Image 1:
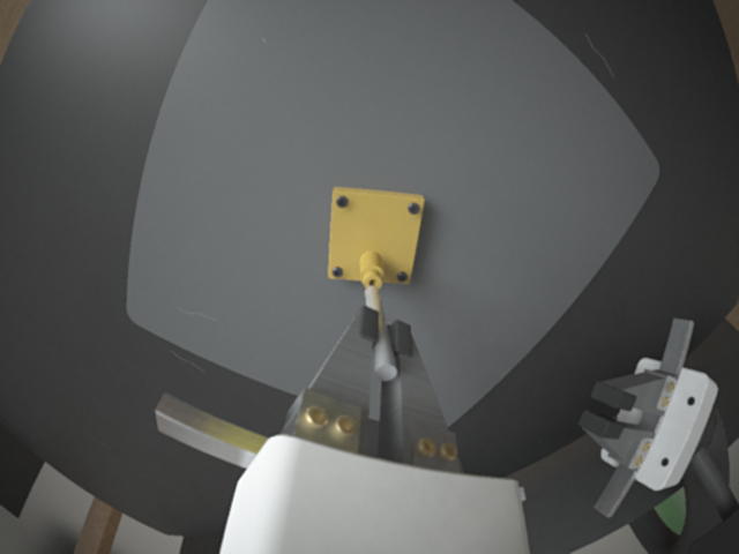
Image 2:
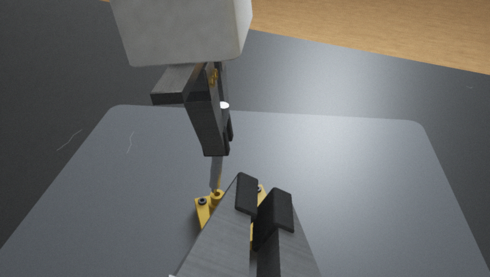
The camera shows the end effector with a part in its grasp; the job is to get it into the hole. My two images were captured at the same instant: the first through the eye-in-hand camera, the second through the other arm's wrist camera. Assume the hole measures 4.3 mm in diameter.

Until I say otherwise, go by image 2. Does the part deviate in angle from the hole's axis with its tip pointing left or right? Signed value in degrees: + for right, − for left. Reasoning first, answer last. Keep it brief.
Tip at (213, 191)
50 mm back along its center line: (220, 131)
If it were straight, that would be at (208, 132)
The difference has a component of 11.8 px right
At about 1.68 px/mm, that's 11.8 / 1.68 = 7.0 mm
Its back end leans asin(7.0 / 50) = 8° that way, so its tip points left
Answer: -8
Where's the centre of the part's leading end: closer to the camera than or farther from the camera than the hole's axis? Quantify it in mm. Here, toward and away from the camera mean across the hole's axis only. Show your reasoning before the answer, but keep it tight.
Image 2: tip at (213, 191), hole at (216, 194)
Image 1: tip at (371, 288), hole at (373, 283)
Let g be the gap along the axis, d the offset away from image 2's camera, and s the offset to the right in image 2
s ≈ -1.9 mm
In image 2 it looks 1.7 mm out along the axis: 0.7 g + 0.71 d = 1.7
In image 1 it looks -1.1 mm across the axis (right is positive): -0.95 d + 0.32 s = -1.1
Solving: g = 1.9 mm, d = 0.5 mm
Answer: Farther, 0.5 mm
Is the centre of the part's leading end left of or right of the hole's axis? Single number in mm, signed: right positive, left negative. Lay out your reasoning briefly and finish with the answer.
Tip at (213, 191), hole at (216, 194)
Gap along the axis ≈ 2.0 mm
Pushed straight in, it lands at (214, 193)
Its miss has a component of 2.8 px left
Scale that way ≈ 1.48 px/mm
Offset = 2.8 / 1.48 = 1.9 mm
Answer: -1.9
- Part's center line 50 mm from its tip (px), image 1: (380, 341)
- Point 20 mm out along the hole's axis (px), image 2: (215, 172)
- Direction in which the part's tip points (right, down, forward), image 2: [-0.12, 0.80, 0.58]
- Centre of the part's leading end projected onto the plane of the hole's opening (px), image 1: (371, 286)
